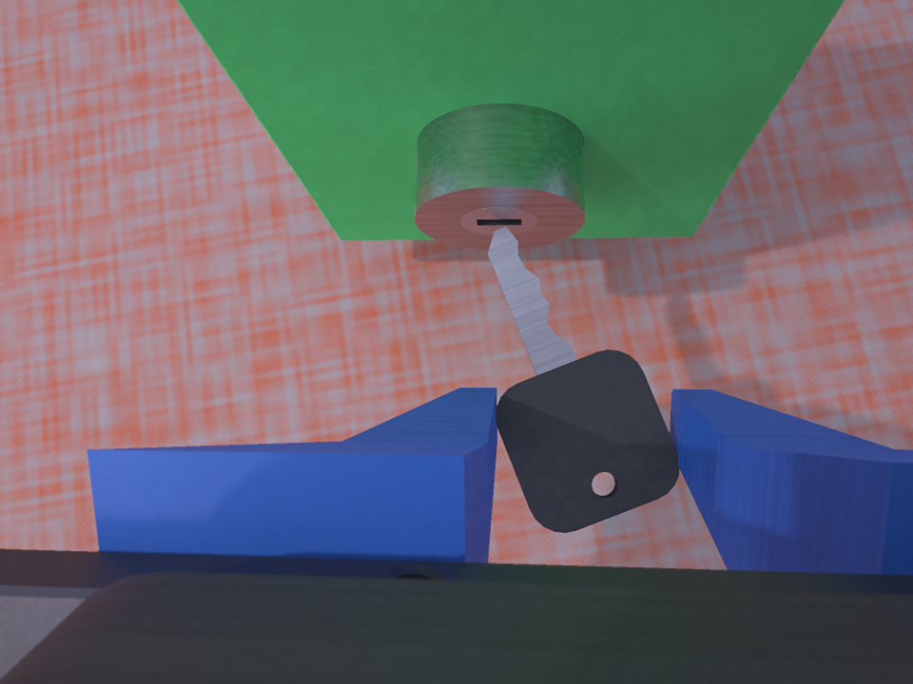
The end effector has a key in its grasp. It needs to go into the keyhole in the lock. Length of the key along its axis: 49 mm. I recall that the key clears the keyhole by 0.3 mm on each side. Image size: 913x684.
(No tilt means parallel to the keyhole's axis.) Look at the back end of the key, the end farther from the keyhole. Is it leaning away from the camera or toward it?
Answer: Away
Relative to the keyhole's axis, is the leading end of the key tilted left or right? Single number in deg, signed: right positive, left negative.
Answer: -22
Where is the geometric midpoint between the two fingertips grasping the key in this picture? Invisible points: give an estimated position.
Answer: (582, 416)
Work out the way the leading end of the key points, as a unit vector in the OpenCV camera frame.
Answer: [-0.36, -0.93, 0.10]
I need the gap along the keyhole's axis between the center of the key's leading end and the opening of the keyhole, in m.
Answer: 0.002 m
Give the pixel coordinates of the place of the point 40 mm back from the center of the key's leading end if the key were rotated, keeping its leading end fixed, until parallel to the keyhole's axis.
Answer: (498, 476)
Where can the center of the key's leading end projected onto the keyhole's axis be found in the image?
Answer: (499, 230)
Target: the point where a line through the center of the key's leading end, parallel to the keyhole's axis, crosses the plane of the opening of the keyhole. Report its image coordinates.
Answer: (500, 221)
